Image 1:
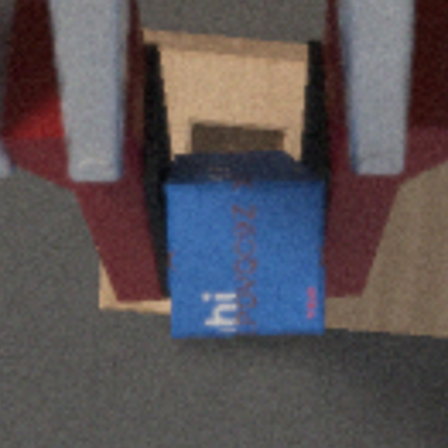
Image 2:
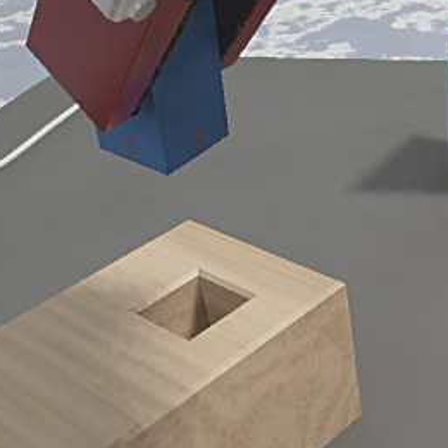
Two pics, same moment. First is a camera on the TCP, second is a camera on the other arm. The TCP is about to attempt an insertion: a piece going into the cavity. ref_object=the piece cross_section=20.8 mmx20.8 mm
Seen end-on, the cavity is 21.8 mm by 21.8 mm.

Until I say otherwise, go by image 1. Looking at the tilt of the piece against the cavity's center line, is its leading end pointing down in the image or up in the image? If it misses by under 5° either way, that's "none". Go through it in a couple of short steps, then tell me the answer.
Leading end at (231,205)
50 mm back along its center line: (242,245)
If it were straight, that would be at (231,287)
The difference has a component of 41.3 px up in the image
At about 6.51 px/mm, that's 41.3 / 6.51 = 6.3 mm
Its back end leans asin(6.3 / 50) = 7° that way, so its leading end points down in the image
Answer: down
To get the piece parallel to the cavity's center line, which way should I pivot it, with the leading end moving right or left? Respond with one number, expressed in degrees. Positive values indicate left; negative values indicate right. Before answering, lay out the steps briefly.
Leading end at (231,205)
50 mm back along its center line: (242,245)
If it were straight, that would be at (231,287)
The difference has a component of 11.4 px right
At about 6.81 px/mm, that's 11.4 / 6.81 = 1.7 mm
Its back end leans asin(1.7 / 50) = 2° that way, so its leading end points left
Answer: -2
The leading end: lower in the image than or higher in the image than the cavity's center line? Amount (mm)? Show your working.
Leading end at (231,205), cavity at (235,173)
Gap along the axis ≈ 45.5 mm
Pushed straight in, it lands at (231,158)
Its miss has a component of 15.0 px up in the image
Scale that way ≈ 4.16 px/mm
Offset = 15.0 / 4.16 = 3.6 mm
Answer: higher, 3.6 mm
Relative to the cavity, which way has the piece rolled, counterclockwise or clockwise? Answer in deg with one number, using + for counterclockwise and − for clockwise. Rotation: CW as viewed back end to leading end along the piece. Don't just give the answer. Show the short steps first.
Across its leading end, its midline runs from (182,206) to (280,203)
Matched to the cavity, that would run from (182,201) to (280,209)
So it's rolled about 6° counterclockwise
Answer: 6
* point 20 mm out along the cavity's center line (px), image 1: (235,193)
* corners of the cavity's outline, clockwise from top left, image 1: (192,123), (285,132), (276,221), (185,214)
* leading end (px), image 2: (165,144)
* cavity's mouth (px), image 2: (192,302)
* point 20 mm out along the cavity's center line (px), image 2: (176,237)
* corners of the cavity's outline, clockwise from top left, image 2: (134,309), (197,271), (250,295), (188,337)
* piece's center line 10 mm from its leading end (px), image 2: (158,105)
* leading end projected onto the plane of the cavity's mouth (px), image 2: (204,304)
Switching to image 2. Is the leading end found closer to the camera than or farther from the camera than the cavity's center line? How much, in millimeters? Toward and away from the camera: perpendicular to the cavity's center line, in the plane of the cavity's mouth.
closer, 2.3 mm
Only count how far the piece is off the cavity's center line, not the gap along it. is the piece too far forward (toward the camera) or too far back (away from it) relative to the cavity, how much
too far forward, 2.3 mm
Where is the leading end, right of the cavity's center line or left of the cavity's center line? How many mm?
right, 2.9 mm
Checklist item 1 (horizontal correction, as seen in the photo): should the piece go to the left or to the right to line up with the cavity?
Left
